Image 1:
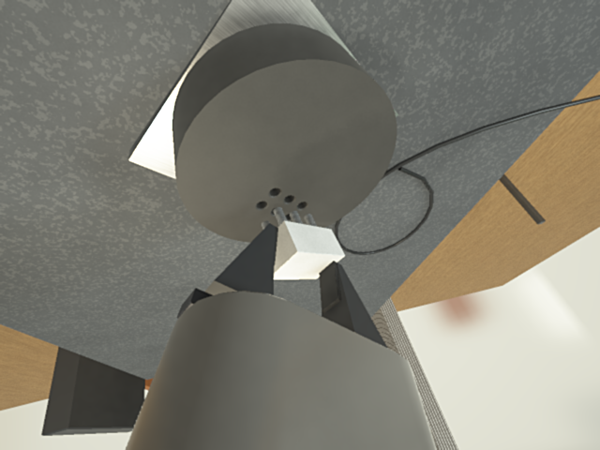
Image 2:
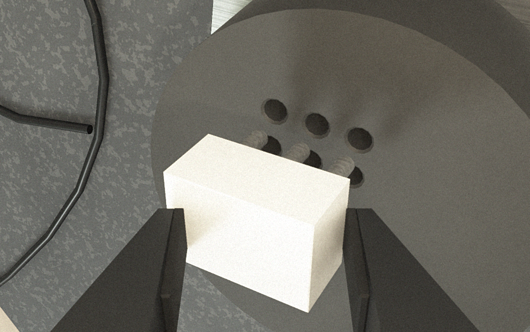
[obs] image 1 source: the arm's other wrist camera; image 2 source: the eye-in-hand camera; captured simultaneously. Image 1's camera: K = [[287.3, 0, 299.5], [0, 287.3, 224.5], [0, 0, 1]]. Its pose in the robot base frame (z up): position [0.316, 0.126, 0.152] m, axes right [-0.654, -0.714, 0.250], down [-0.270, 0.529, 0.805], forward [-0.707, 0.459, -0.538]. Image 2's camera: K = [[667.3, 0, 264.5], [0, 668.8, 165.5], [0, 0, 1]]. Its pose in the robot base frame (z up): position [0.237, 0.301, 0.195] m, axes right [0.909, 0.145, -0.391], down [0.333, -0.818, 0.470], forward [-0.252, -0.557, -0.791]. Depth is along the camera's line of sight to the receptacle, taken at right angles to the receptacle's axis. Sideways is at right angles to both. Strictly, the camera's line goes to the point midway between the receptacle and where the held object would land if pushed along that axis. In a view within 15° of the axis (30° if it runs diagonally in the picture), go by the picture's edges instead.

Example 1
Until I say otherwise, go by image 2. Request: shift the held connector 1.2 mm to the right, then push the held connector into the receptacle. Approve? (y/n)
No. That move goes the wrong way. Swing the held connector's back end 5° to the right, pivoting on its leading end. Twist it 7° clockwise, as seen from its back end. Shift the held connector 1.2 mm to the left. Then push it straight in.
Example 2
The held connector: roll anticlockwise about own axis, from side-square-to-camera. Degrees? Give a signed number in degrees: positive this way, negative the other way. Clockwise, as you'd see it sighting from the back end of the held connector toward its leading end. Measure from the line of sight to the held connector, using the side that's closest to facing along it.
+31
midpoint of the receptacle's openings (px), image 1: [283, 206]
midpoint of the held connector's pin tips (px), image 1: [287, 219]
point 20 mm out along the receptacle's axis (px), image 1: [292, 231]
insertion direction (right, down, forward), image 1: [-0.30, -0.76, 0.57]
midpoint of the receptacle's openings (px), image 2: [312, 144]
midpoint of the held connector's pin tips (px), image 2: [300, 169]
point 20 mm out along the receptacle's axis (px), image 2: [284, 185]
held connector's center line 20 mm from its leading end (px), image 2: [262, 212]
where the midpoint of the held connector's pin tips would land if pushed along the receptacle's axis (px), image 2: [316, 146]
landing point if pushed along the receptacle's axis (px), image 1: [281, 205]
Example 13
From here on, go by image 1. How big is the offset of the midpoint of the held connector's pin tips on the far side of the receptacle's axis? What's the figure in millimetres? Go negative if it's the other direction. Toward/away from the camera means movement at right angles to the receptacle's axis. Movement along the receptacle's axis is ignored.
-1.1
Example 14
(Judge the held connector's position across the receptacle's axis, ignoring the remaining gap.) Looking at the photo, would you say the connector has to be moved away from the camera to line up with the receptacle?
Yes
